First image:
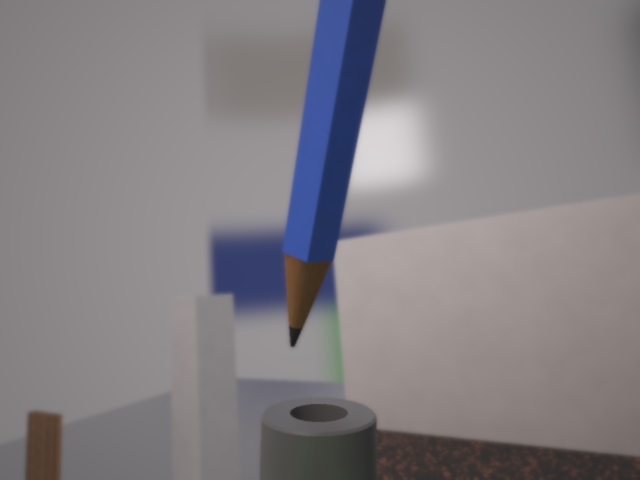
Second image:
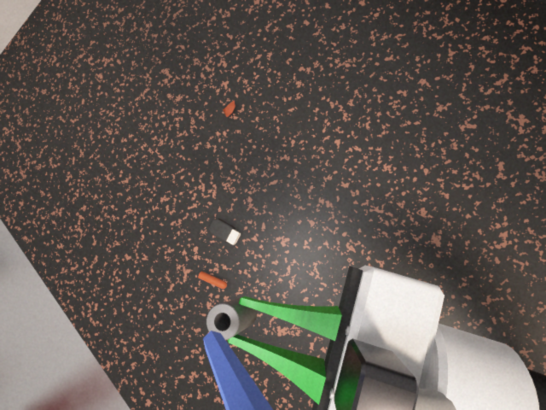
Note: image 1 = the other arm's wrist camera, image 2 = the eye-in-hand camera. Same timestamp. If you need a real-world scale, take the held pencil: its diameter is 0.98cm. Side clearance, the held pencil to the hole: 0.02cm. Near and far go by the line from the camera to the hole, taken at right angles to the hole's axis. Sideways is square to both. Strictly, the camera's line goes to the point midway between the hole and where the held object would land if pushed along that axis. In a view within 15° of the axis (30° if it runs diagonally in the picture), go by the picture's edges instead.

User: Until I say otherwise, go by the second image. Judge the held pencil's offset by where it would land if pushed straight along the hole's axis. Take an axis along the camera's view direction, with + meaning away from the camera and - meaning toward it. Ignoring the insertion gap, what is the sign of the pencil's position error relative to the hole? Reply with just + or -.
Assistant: +
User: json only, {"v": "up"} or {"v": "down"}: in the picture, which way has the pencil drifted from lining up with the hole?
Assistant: {"v": "down"}
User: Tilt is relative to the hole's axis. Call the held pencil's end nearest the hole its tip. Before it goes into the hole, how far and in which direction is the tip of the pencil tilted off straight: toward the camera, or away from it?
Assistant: 28° away from the camera
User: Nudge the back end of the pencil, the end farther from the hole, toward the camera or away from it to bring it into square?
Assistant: Away from it
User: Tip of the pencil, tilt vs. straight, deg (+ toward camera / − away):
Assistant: -28°
